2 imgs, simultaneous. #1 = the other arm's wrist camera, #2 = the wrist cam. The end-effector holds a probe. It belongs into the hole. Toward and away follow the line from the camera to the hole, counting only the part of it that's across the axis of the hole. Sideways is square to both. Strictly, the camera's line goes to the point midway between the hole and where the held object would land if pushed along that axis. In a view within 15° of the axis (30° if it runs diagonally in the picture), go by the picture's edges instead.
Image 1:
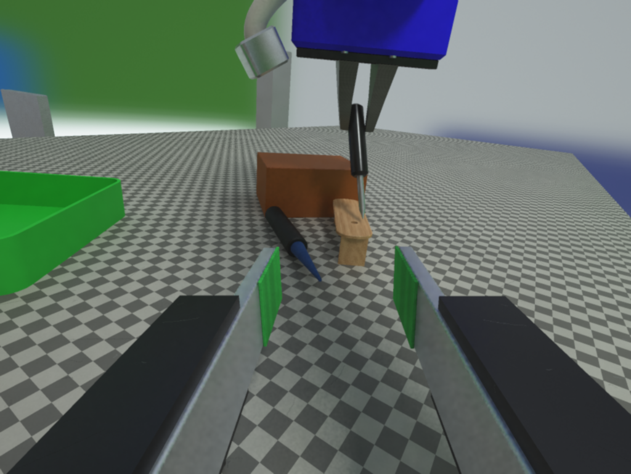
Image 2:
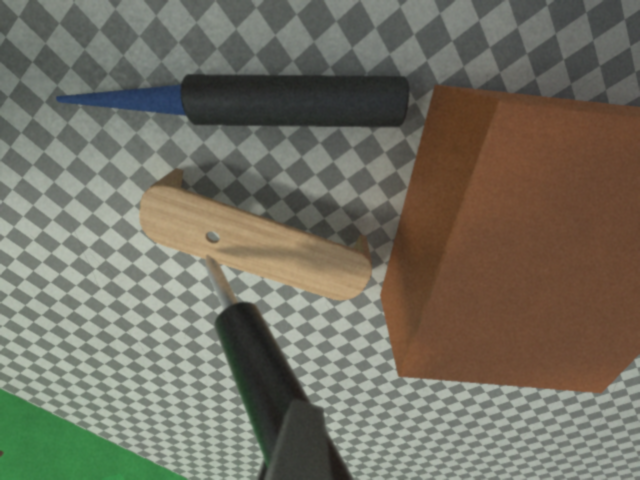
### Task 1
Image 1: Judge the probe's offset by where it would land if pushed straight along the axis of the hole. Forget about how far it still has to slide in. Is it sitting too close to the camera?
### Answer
No
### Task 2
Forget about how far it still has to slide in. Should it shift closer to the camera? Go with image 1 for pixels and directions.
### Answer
Yes
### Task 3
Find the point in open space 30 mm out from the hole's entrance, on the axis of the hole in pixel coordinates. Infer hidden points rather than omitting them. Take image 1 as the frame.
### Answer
(359, 184)
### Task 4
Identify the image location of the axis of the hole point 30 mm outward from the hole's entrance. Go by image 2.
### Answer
(179, 288)
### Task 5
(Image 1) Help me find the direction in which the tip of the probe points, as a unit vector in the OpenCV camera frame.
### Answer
[0.05, 0.98, -0.17]
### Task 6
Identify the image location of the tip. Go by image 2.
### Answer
(207, 255)
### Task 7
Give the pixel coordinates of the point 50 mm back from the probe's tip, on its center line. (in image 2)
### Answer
(254, 355)
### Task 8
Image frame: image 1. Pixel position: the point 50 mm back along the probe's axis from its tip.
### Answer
(358, 156)
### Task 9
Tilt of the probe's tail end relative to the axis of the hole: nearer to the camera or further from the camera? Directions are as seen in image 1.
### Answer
Further
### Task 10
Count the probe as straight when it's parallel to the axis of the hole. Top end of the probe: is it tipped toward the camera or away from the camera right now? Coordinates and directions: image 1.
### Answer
away
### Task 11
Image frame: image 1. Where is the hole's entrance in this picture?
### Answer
(354, 222)
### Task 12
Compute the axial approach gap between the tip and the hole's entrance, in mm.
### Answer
3.4 mm
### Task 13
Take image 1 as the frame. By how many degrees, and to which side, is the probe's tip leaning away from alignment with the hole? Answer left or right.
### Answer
12 degrees, right
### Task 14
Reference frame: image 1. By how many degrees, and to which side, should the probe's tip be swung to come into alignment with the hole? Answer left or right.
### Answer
12 degrees, left
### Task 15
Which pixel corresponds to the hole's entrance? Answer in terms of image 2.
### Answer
(212, 237)
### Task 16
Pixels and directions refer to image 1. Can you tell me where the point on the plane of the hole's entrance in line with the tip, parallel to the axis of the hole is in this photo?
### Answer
(362, 223)
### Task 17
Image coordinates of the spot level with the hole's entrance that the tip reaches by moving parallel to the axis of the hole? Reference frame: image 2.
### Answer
(210, 250)
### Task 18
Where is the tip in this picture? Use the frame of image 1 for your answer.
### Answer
(362, 218)
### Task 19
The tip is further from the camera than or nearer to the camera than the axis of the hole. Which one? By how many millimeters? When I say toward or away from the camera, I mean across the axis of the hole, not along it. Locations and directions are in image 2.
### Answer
Further, 5.9 mm
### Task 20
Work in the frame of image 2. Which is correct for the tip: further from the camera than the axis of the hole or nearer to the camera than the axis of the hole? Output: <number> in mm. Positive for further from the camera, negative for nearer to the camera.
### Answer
5.9
